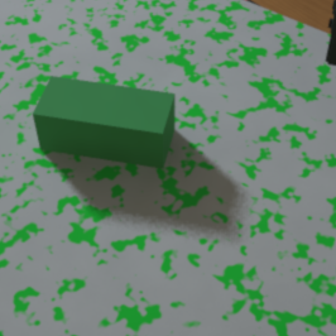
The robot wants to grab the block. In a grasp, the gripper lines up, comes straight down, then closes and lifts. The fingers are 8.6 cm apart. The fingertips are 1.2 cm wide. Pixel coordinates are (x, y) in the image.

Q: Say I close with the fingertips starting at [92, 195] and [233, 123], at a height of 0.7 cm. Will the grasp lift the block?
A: No
